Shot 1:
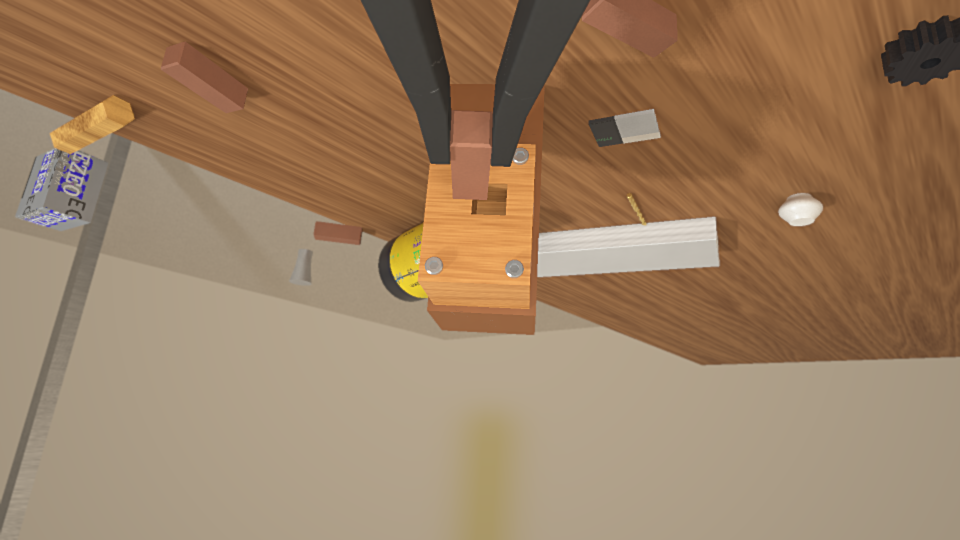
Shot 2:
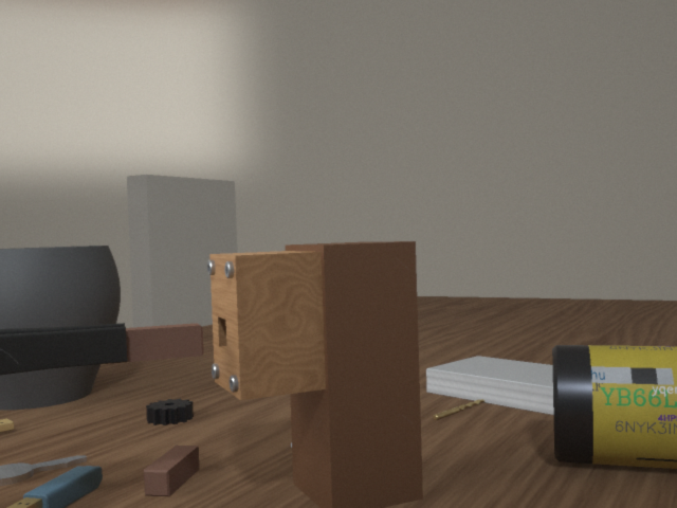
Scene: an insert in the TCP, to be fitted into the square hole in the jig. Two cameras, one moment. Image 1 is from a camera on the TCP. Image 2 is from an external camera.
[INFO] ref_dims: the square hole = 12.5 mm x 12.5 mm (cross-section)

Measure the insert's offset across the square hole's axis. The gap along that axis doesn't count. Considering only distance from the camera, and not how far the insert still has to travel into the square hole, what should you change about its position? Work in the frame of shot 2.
Move it farther from the camera
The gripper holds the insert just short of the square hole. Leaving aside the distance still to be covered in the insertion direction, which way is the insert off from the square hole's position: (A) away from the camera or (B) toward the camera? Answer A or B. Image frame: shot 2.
B
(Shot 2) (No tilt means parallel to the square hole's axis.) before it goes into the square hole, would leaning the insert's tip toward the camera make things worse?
yes
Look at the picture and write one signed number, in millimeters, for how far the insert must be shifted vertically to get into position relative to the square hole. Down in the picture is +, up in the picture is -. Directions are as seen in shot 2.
-1 mm
